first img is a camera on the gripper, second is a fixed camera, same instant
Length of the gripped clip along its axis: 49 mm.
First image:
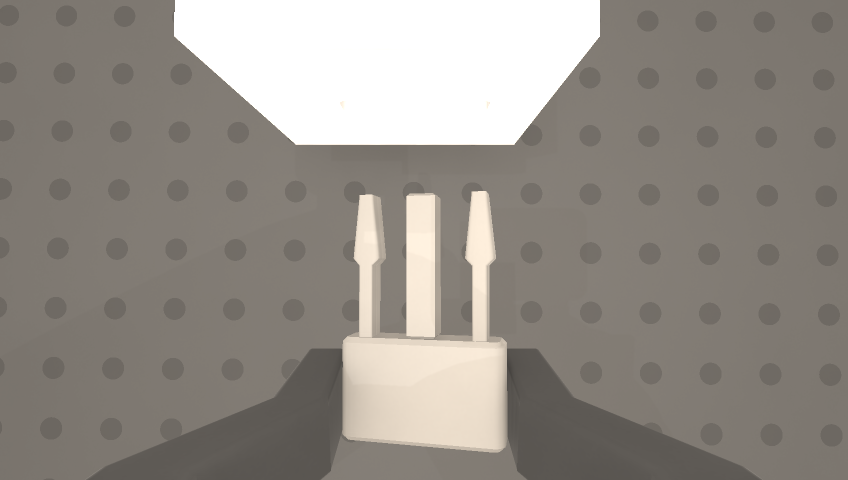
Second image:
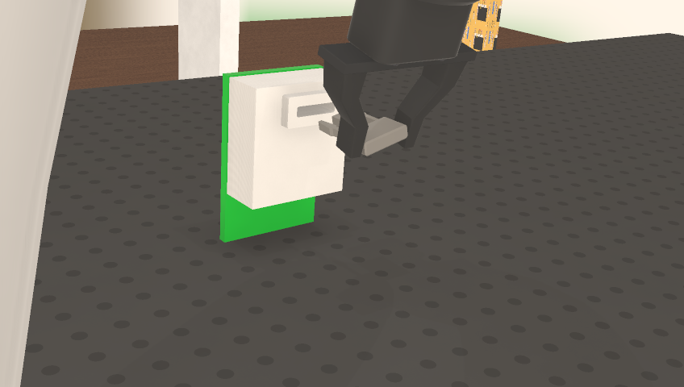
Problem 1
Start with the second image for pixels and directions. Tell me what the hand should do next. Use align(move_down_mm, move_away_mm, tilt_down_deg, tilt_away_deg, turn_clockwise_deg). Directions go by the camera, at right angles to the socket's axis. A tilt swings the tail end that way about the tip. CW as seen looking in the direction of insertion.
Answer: align(-0.7, -2.3, 0, 0, 13)

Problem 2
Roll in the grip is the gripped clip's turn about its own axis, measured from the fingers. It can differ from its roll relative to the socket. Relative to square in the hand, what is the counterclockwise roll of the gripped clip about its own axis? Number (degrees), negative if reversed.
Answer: +13
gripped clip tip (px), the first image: (424, 194)
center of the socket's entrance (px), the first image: (415, 106)
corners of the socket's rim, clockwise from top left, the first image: (338, 100), (490, 100), (486, 111), (344, 111)
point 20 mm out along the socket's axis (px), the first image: (414, 204)
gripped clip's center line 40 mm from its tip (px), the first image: (424, 393)
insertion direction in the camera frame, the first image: [0.00, -1.00, 0.04]
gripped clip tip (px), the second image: (335, 118)
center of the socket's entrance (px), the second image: (316, 109)
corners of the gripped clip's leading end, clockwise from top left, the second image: (318, 121), (351, 107), (352, 116), (319, 130)
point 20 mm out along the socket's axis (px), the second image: (335, 117)
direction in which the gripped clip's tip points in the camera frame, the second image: [-0.61, -0.32, 0.72]
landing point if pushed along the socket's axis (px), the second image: (318, 111)
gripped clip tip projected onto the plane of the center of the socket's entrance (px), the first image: (424, 108)
